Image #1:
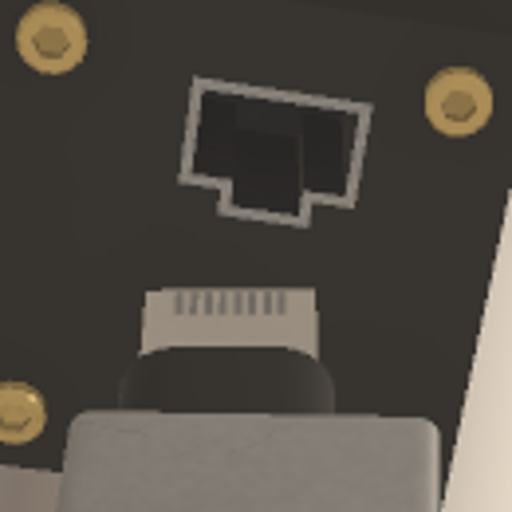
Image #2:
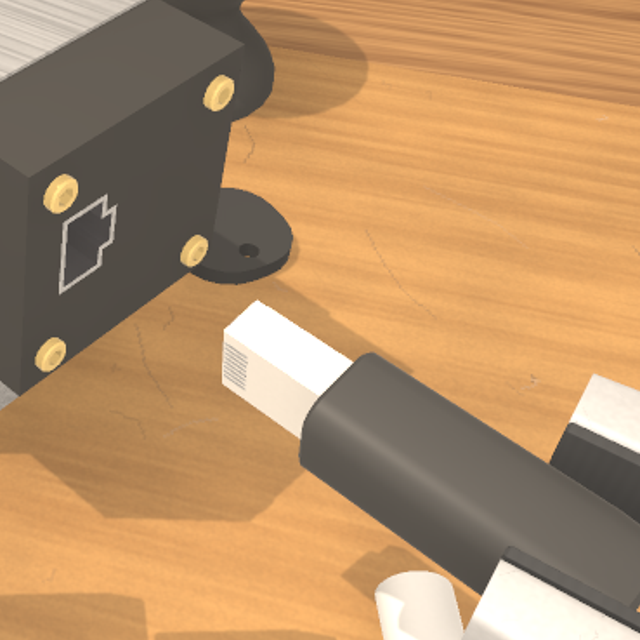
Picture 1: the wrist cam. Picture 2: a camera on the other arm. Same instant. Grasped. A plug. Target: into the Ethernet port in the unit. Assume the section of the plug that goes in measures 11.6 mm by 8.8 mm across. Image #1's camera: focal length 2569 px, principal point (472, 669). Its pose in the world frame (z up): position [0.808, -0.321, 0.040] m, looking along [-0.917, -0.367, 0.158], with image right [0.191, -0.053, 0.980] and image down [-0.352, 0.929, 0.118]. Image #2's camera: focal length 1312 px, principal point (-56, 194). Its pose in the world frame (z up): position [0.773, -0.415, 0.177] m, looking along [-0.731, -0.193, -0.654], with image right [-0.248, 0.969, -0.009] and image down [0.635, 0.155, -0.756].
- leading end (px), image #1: (232, 331)
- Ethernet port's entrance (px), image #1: (275, 143)
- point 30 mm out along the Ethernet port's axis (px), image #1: (274, 327)
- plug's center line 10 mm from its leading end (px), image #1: (230, 402)
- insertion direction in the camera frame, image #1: [-0.06, -0.58, 0.81]
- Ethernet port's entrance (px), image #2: (82, 244)
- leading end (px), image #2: (237, 341)
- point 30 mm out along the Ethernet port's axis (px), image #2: (256, 364)
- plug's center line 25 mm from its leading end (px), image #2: (403, 454)
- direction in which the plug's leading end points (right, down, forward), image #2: [-0.67, -0.48, 0.56]
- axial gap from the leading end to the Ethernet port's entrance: 0.0248 m
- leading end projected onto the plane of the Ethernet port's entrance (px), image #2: (98, 246)
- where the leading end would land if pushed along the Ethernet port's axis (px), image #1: (237, 179)

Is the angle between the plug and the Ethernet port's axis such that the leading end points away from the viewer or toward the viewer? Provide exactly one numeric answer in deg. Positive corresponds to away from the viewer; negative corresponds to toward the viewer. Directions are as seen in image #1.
0

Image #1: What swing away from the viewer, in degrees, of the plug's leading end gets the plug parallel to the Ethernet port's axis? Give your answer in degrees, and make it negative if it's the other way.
0

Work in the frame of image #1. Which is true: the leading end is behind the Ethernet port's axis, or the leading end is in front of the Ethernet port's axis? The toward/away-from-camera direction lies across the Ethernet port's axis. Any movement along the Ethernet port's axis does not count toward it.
behind

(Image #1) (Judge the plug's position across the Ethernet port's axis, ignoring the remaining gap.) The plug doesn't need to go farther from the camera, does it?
No, it doesn't.

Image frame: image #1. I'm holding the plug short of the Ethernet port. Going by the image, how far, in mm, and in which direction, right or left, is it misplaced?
2.9 mm, left

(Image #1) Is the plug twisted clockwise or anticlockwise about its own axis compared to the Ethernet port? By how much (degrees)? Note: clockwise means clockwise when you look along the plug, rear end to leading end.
9° anticlockwise

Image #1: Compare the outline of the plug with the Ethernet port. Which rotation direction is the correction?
Clockwise
